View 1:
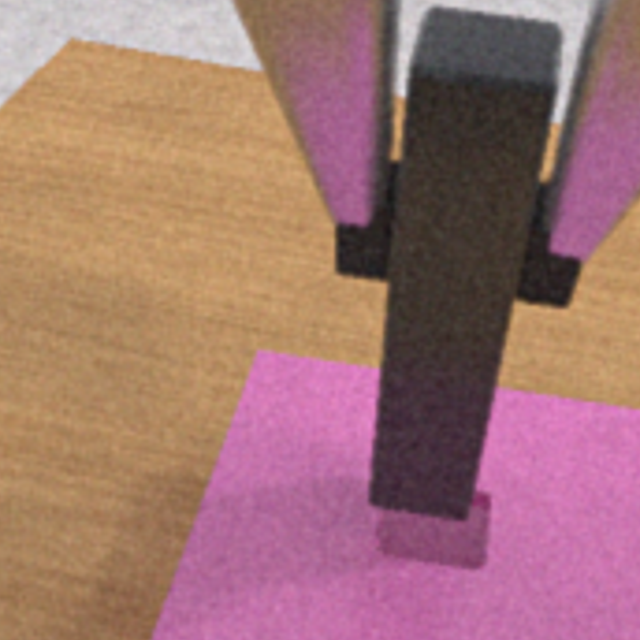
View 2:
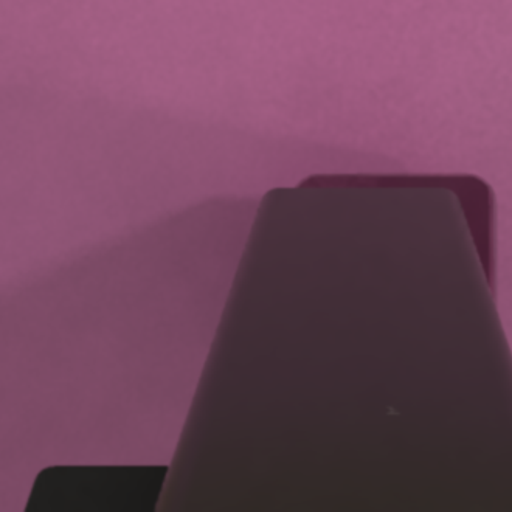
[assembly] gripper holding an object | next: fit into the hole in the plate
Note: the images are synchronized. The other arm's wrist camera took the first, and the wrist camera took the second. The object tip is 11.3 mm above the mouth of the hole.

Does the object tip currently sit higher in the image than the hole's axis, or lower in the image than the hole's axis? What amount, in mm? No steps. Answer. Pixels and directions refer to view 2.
higher, 1.9 mm
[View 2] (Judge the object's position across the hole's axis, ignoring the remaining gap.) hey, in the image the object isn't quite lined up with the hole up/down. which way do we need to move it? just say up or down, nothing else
down
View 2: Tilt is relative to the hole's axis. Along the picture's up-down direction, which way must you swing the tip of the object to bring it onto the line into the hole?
Downward
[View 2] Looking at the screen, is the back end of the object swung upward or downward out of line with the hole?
downward
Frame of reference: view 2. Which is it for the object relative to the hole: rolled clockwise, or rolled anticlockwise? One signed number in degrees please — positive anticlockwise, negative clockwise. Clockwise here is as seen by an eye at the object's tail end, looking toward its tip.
0
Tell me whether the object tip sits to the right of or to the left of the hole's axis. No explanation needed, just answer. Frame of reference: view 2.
left
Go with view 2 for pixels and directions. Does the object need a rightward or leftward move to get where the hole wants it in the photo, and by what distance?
Rightward, 4.2 mm
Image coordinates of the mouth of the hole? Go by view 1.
(435, 521)
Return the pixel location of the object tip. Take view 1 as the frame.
(423, 479)
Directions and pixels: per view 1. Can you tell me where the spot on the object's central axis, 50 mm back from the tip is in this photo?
(449, 307)
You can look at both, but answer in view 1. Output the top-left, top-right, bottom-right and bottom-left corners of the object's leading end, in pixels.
(385, 440), (472, 454), (464, 521), (371, 506)
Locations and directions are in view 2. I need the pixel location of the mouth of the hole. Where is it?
(393, 278)
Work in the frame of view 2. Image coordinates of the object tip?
(359, 285)
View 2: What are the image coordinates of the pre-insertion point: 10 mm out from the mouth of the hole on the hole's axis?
(395, 299)
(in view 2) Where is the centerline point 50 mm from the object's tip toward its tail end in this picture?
(359, 481)
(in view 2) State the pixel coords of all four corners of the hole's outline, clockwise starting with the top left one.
(292, 176), (493, 176), (494, 380), (292, 380)
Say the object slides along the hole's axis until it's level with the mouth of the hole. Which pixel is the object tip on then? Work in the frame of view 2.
(359, 262)
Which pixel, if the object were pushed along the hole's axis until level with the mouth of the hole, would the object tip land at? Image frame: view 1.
(418, 512)
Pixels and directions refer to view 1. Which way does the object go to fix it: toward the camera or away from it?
Toward the camera, 1.9 mm.
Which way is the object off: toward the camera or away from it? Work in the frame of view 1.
Away from the camera, 1.9 mm.
